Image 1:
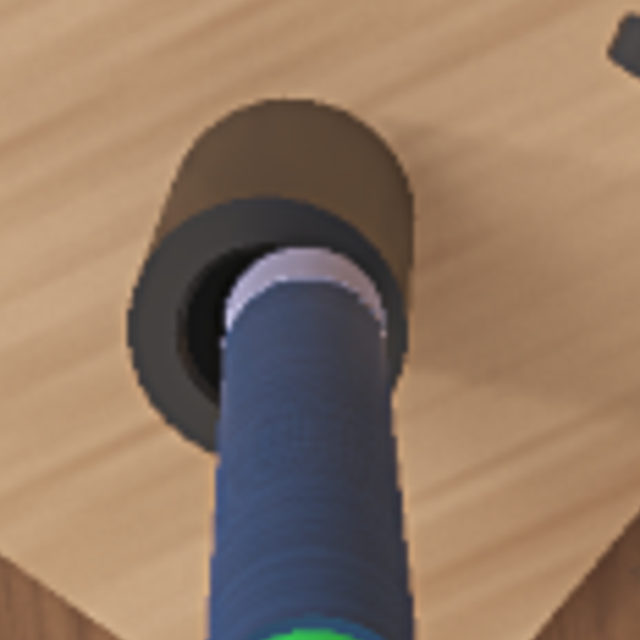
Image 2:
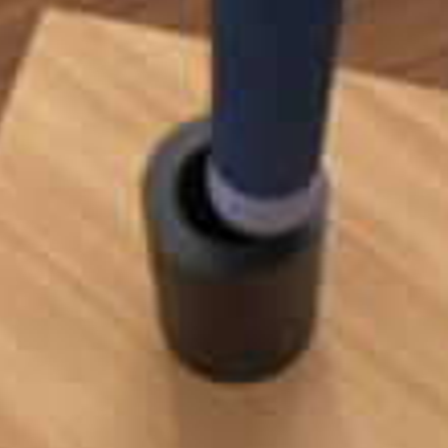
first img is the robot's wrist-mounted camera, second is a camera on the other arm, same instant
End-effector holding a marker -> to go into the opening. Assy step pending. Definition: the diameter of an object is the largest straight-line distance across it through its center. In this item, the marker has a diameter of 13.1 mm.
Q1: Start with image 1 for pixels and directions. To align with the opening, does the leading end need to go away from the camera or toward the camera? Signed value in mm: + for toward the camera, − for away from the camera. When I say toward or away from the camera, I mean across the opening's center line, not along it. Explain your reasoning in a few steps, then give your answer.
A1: Image 1: leading end at (304, 320), opening at (267, 333)
Image 2: leading end at (263, 187), opening at (234, 190)
Let g be the gap along the axis, d the offset away from image 1's camera, and s the offset to the right in image 1
s ≈ 2.9 mm
In image 1 it looks -1.7 mm out along the axis: 0.29 g + 0.96 d - 0.02 s = -1.7
In image 2 it looks 0.3 mm out along the axis: 0.46 g - 0.16 d - 0.87 s = 0.3
Solving: g = 5.0 mm, d = -3.2 mm
So: -3.2

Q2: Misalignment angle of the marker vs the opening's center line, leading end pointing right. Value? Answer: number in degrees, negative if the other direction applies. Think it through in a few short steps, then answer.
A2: Leading end at (304, 320)
50 mm back along its center line: (308, 520)
If it were straight, that would be at (269, 521)
The difference has a component of 38.1 px right
At about 14.57 px/mm, that's 38.1 / 14.57 = 2.6 mm
Its tail end leans asin(2.6 / 50) = 3° that way, so its leading end points left
So: -3

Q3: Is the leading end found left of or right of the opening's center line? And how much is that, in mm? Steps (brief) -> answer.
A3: Leading end at (304, 320), opening at (267, 333)
Gap along the axis ≈ 4.9 mm
Pushed straight in, it lands at (307, 304)
Its miss has a component of 33.9 px right
Scale that way ≈ 11.79 px/mm
Offset = 33.9 / 11.79 = 2.9 mm
So: Right, 2.9 mm
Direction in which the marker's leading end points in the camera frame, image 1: [-0.06, -0.29, 0.96]
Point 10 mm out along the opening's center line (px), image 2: (233, 152)
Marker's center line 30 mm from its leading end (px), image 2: (272, 67)
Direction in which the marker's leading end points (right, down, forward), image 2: [-0.02, 0.41, 0.91]
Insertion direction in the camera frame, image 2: [0.01, 0.45, 0.89]
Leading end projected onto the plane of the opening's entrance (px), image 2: (263, 205)

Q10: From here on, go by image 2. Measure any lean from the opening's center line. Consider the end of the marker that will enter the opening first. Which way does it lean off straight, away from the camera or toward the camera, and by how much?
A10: Away from the camera, 3°

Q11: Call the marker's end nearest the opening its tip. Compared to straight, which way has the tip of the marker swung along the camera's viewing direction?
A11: Away from the camera

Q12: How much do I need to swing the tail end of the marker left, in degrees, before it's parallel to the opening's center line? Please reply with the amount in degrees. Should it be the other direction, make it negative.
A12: 1
